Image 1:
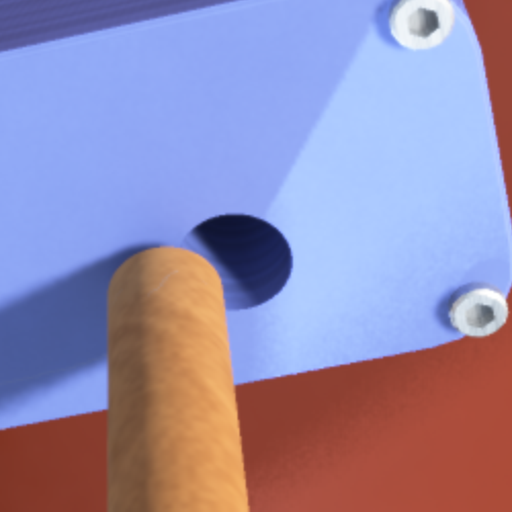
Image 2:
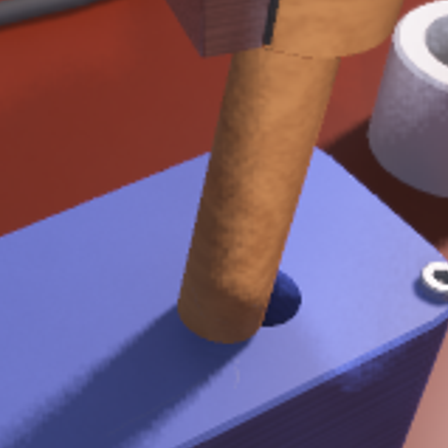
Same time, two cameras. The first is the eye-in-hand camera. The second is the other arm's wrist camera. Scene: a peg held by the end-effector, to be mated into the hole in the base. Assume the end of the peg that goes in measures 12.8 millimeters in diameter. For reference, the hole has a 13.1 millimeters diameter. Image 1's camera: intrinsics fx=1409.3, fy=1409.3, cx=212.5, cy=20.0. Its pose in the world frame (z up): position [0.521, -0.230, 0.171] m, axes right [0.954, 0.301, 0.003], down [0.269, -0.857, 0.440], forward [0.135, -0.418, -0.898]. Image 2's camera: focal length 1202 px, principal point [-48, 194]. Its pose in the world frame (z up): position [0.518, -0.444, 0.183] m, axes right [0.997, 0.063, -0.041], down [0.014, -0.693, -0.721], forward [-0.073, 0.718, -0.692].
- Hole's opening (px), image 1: [234, 262]
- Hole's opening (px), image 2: [257, 294]
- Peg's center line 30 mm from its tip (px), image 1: [177, 493]
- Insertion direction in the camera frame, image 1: [0.00, -0.44, 0.90]
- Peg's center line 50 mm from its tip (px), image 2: [290, 39]
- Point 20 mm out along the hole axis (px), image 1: [237, 382]
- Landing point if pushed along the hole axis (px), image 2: [218, 318]
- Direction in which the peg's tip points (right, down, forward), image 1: [-0.07, -0.44, 0.90]
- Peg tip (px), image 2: [219, 310]
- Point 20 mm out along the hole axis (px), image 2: [276, 201]
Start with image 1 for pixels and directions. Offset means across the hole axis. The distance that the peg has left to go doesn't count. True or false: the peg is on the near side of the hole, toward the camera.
False
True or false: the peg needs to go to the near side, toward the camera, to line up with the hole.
True
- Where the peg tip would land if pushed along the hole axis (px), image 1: [165, 283]
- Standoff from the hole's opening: 1.9 mm
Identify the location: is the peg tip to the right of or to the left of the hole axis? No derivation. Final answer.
Left
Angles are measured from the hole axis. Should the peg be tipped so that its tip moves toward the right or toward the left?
Its tip should move toward the right.
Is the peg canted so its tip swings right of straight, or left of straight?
Left
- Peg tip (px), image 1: [165, 294]
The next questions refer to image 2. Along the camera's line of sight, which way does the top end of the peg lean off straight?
Away from the camera
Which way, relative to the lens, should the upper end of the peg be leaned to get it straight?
Toward the lens
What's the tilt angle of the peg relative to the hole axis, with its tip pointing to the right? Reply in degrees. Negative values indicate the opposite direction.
-3
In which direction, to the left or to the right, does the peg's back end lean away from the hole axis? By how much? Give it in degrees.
Right, 3 deg
